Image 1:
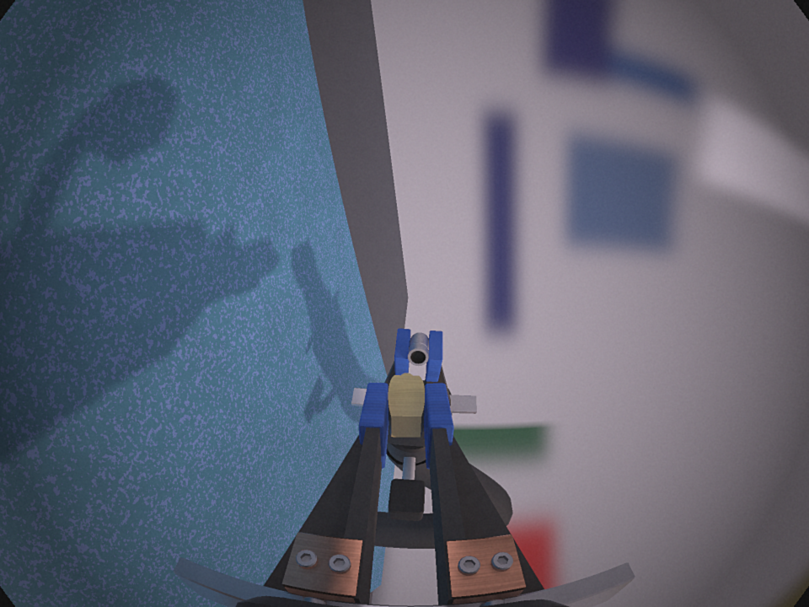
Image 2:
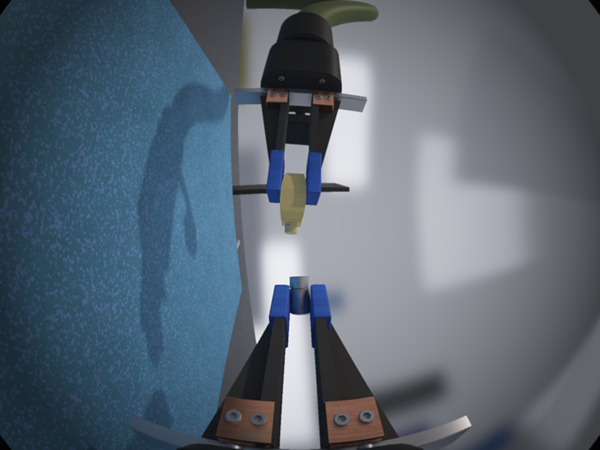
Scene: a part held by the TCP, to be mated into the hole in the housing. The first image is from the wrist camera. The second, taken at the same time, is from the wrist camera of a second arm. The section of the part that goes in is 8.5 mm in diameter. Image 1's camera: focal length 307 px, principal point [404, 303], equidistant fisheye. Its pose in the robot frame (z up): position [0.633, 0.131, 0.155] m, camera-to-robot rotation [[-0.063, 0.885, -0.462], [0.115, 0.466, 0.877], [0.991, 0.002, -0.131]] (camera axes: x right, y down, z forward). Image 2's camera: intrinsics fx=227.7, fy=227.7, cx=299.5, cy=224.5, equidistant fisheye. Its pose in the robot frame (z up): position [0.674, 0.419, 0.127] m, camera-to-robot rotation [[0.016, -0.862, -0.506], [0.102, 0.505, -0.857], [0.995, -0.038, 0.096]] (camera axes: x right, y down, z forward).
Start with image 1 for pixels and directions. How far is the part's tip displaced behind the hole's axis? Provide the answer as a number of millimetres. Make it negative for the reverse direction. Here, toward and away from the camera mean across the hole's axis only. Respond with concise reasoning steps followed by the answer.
Image 1: tip at [406, 379], hole at [418, 357]
Image 2: tip at [290, 233], hole at [299, 276]
Let g be the gap along the axis, d the offset away from image 1's camera, and s the offset to the right in image 1
s ≈ -5.0 mm
In image 1 it looks 12.6 mm out along the axis: 0.5 g + 0.86 d + 0.02 s = 12.6
In image 2 it looks 28.2 mm out along the axis: 1.0 g - 0.02 d = 28.2
Solving: g = 28.2 mm, d = -1.6 mm
Answer: -1.6
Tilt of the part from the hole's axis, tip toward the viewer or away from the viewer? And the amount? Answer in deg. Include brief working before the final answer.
If it were straight, the part would be seen about 34° from end-on
It's seen about 31° from end-on
Its back end leans 34 - 31 = 3° toward the viewer, so its tip points away from the viewer
Answer: 3° away
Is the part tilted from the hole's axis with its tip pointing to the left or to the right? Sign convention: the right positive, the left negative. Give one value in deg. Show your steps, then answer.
Tip at [406, 379]
30 mm back along its center line: [406, 412]
If it were straight, that would be at [401, 414]
The difference has a component of 4.6 px to the right
At about 2.17 px/mm, that's 4.6 / 2.17 = 2.1 mm
Its back end leans asin(2.1 / 30) = 4° that way, so its tip points to the left
Answer: -4
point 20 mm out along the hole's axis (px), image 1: [416, 374]
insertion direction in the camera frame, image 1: [0.09, -0.34, 0.94]
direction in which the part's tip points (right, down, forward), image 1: [0.01, -0.29, 0.96]
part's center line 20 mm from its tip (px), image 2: [292, 204]
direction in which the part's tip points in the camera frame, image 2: [-0.05, 0.96, -0.26]
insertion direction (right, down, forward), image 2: [0.02, 0.98, -0.20]
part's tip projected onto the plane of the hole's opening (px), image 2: [291, 276]
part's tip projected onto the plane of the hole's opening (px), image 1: [410, 354]
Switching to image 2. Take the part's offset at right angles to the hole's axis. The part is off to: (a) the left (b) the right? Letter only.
a
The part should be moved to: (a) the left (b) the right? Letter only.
b
